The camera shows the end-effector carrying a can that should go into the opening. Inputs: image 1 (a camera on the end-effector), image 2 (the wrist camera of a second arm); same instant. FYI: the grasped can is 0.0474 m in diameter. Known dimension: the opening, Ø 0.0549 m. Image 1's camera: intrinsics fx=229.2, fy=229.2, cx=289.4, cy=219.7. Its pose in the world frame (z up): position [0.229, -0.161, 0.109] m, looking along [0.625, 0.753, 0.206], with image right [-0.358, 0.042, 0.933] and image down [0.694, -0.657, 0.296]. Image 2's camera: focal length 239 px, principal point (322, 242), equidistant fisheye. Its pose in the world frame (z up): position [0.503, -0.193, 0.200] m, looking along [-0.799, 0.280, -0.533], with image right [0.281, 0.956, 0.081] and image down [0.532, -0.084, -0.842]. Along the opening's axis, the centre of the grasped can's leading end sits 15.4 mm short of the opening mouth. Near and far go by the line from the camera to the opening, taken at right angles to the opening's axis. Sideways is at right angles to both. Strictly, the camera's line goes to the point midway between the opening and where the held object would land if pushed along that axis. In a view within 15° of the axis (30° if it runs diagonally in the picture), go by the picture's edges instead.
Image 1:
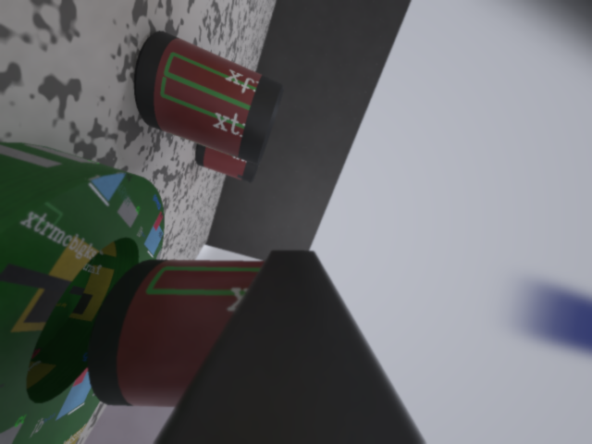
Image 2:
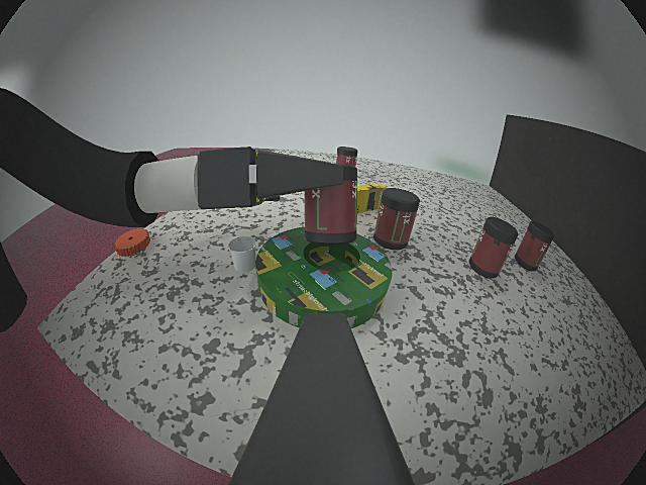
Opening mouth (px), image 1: (98, 308)
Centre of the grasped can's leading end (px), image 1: (139, 323)
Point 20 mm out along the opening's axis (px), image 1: (155, 320)
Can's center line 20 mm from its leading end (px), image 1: (192, 324)
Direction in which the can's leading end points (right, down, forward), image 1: [-1.00, -0.01, 0.01]
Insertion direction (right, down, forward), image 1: [-0.93, -0.30, -0.21]
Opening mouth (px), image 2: (331, 253)
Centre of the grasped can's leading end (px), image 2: (330, 239)
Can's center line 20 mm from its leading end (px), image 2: (330, 218)
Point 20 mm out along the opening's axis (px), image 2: (334, 235)
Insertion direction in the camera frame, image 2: [-0.08, 0.84, 0.53]
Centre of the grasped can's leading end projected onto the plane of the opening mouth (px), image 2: (329, 253)
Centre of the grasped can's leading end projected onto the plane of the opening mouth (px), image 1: (93, 315)

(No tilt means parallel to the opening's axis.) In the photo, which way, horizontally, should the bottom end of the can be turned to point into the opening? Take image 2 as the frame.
Left

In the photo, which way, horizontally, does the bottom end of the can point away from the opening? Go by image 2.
Right

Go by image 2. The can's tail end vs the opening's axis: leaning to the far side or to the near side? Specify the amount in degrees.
Far side, 20 degrees

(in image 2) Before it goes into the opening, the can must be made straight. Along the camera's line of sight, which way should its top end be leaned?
Toward the camera

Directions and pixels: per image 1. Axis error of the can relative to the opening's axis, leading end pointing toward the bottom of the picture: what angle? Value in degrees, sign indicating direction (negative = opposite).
9

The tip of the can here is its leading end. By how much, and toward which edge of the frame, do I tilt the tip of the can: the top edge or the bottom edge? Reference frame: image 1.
9° toward the top edge

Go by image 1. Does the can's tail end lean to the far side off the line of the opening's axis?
No

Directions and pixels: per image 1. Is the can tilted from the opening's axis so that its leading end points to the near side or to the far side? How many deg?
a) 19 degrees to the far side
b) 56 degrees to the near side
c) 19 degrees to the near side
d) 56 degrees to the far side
a
